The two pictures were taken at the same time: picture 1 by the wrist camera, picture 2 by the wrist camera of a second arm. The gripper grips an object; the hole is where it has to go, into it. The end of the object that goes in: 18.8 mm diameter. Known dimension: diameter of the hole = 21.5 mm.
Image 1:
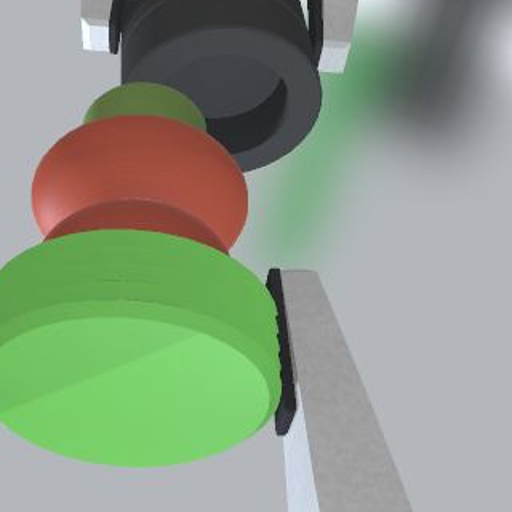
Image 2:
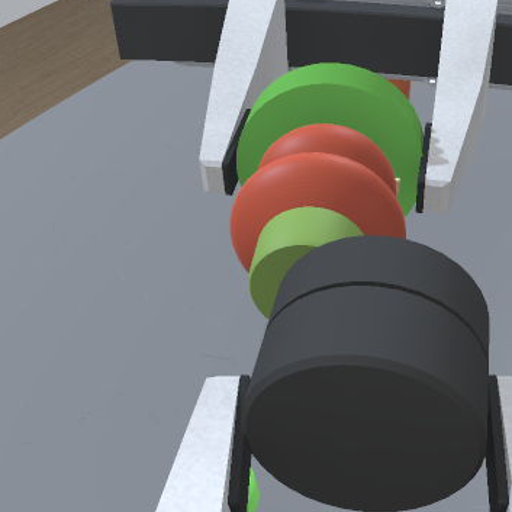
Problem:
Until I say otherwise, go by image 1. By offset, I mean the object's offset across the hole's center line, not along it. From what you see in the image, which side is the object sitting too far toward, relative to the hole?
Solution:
The left

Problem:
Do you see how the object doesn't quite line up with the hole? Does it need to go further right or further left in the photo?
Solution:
It needs to go further right.

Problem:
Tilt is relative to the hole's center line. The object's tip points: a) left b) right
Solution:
b

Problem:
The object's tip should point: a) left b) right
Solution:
a

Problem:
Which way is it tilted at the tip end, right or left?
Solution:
right

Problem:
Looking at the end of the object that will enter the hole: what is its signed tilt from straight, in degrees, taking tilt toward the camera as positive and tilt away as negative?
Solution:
-2°

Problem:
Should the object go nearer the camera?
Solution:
No
